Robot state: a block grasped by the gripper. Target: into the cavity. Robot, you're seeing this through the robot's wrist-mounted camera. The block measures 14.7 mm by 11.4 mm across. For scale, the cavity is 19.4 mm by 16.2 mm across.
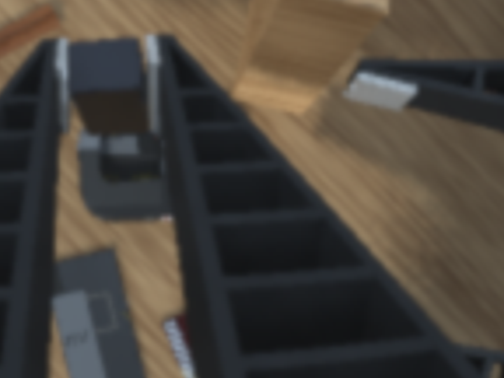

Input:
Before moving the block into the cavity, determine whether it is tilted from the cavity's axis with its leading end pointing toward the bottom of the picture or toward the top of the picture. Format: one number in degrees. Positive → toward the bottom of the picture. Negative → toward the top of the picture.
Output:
8

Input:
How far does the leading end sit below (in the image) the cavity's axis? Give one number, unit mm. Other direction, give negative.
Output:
5.2

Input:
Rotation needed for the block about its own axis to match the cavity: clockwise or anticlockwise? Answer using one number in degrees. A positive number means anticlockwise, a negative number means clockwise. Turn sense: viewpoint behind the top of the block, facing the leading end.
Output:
0

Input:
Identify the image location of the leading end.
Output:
(117, 110)

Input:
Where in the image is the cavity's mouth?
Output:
(130, 155)

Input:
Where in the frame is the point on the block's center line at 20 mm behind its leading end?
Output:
(106, 71)

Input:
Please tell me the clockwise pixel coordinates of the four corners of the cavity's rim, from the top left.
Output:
(98, 131), (160, 128), (163, 179), (100, 182)

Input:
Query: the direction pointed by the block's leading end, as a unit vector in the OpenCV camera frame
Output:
[0.10, 0.40, 0.91]

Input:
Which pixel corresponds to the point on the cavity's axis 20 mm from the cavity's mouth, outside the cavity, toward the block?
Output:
(131, 140)

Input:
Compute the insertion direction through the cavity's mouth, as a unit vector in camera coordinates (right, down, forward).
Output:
[-0.01, 0.28, 0.96]

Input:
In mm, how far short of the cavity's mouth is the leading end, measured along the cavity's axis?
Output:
Unclear when looking along the axis: probably 67 to 92 mm. A side view would settle it.

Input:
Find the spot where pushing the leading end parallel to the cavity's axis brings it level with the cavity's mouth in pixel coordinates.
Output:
(118, 171)

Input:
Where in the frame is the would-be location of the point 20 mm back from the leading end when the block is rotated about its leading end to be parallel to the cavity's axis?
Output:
(117, 84)
